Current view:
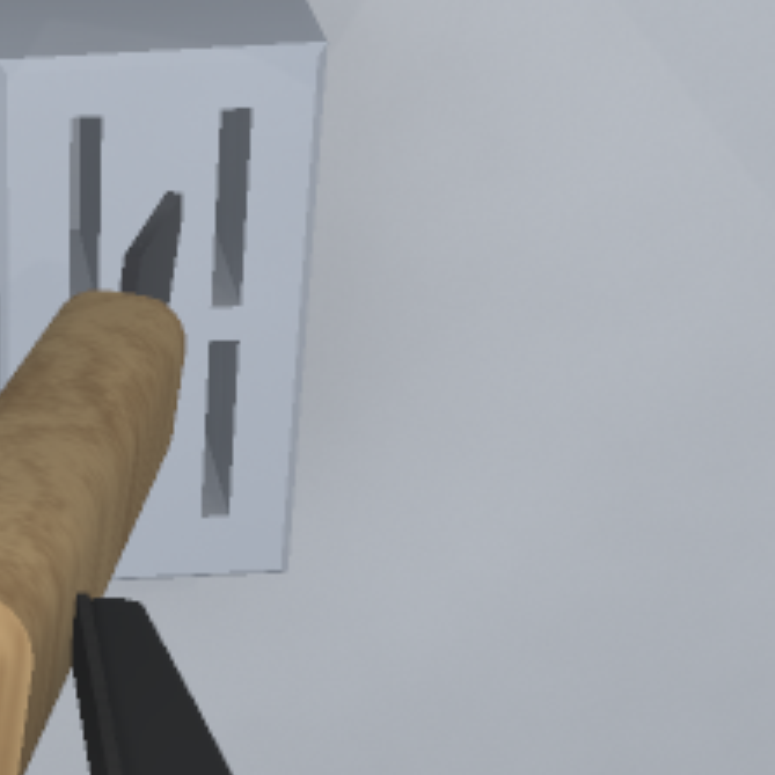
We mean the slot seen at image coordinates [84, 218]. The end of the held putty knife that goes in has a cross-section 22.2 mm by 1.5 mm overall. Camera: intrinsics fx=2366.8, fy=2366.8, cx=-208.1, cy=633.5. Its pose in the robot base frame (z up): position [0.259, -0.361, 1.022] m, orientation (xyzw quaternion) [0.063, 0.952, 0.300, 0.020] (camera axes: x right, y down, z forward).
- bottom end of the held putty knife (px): (168, 282)
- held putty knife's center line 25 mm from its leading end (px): (134, 343)
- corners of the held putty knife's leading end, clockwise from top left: (174, 219), (181, 220), (163, 345), (155, 344)
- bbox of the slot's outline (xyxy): [68, 115, 102, 315]
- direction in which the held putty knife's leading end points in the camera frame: [0.27, -0.36, 0.89]
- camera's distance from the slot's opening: 27.1 cm
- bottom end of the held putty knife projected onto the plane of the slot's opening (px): (143, 194)
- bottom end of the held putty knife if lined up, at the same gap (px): (105, 307)
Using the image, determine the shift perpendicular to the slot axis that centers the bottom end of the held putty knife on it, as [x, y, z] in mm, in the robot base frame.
[6.6, 2.0, 0.0]
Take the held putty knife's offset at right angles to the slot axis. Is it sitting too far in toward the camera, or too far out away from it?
Too far in toward the camera
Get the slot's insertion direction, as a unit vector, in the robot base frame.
[0.00, 0.00, -1.00]
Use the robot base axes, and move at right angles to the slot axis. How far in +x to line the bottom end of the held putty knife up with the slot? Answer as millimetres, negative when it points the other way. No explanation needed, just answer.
6.6
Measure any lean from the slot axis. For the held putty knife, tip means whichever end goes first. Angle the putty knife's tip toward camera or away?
toward
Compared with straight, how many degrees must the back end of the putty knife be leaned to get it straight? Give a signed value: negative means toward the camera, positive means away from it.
+17°
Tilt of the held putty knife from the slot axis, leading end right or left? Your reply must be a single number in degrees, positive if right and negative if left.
11
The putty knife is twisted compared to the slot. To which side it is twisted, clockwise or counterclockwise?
Clockwise
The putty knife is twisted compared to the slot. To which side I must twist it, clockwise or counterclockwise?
Counterclockwise
